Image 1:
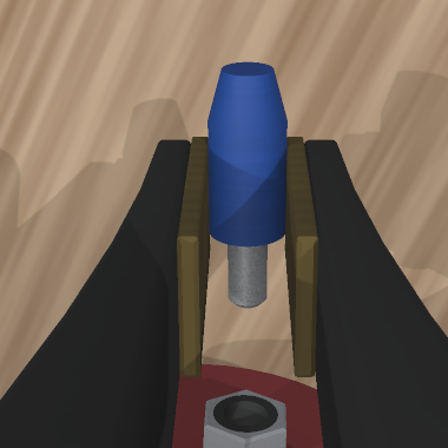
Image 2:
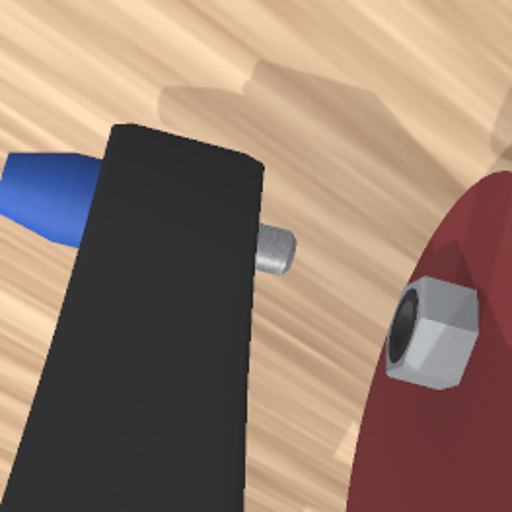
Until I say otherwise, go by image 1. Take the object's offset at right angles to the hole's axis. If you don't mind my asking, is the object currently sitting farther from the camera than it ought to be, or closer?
farther
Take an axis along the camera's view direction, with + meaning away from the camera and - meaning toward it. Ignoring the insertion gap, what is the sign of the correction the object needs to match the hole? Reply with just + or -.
-
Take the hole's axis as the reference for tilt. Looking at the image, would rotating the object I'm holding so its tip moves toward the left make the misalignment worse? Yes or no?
No
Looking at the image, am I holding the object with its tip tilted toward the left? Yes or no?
No
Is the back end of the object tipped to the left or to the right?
left
